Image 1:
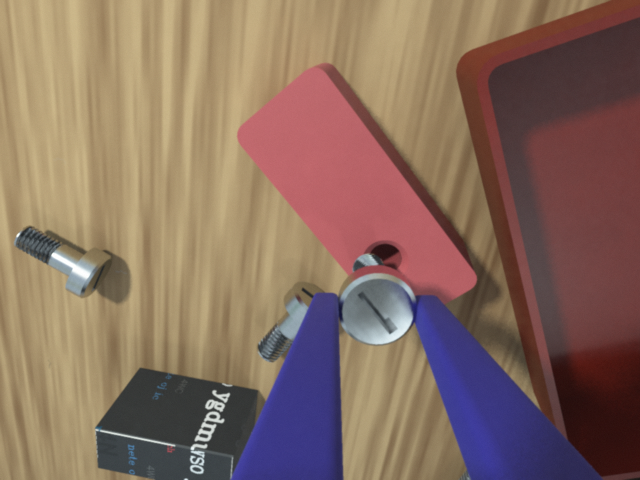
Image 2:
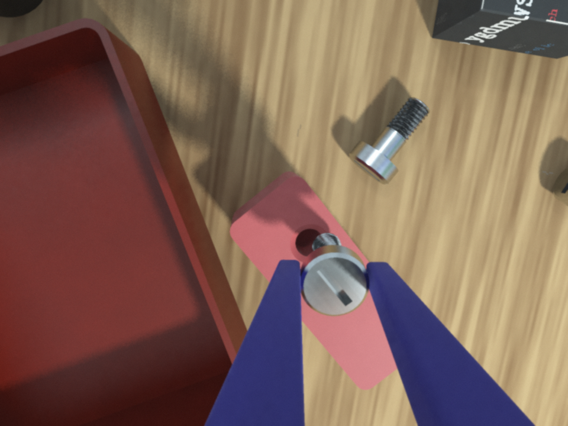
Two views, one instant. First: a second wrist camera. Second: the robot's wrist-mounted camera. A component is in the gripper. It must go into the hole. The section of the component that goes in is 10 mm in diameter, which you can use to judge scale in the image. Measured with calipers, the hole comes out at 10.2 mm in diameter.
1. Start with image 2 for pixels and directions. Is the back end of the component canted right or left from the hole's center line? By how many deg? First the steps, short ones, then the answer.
Tip at [326, 246]
30 mm back along its center line: [334, 283]
If it were straight, that would be at [345, 271]
The difference has a component of 10.9 px left
At about 3.6 px/mm, that's 10.9 / 3.6 = 3.0 mm
Its back end leans asin(3.0 / 30) = 6° that way, so its tip points right
Answer: 6° left

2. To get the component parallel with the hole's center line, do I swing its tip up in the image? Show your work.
Tip at [326, 246]
30 mm back along its center line: [334, 283]
If it were straight, that would be at [345, 271]
The difference has a component of 12.3 px down in the image
At about 3.52 px/mm, that's 12.3 / 3.52 = 3.5 mm
Its back end leans asin(3.5 / 30) = 7° that way, so its tip points up in the image
Answer: no
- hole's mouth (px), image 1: [385, 261]
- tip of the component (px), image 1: [368, 268]
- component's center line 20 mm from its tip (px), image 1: [373, 293]
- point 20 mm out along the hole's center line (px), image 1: [385, 292]
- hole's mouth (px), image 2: [310, 244]
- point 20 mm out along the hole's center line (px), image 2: [319, 258]
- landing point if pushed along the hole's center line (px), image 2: [324, 242]
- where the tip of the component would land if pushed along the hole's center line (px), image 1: [369, 261]

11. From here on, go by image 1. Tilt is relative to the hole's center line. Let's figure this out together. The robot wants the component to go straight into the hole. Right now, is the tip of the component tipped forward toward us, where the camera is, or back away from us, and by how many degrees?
Back away from us, 7 degrees.

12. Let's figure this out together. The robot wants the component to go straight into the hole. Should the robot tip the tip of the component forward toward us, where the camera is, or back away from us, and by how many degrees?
Forward toward us, 7 degrees.
